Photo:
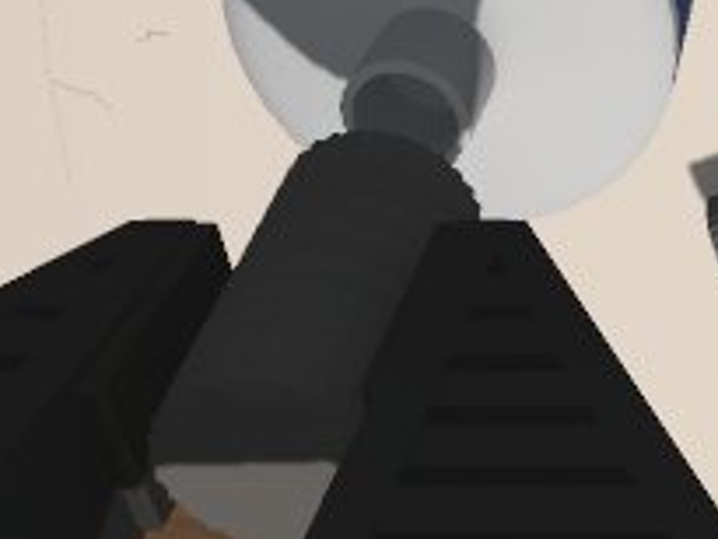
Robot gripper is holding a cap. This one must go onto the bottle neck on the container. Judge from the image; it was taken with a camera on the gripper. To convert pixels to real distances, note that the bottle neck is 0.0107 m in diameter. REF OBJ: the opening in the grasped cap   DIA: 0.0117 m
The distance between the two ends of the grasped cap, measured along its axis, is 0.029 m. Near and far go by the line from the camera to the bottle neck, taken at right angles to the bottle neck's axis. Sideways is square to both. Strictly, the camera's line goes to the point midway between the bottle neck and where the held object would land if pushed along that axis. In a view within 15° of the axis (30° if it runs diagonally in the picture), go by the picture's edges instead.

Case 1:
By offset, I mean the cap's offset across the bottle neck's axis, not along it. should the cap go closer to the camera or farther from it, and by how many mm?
closer to the camera, 2.7 mm
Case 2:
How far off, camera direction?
2.7 mm too far from the camera.
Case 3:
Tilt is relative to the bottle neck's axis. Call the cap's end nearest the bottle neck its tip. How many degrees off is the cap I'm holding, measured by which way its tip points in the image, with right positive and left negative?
-2°
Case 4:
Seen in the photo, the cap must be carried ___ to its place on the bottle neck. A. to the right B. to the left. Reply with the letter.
B
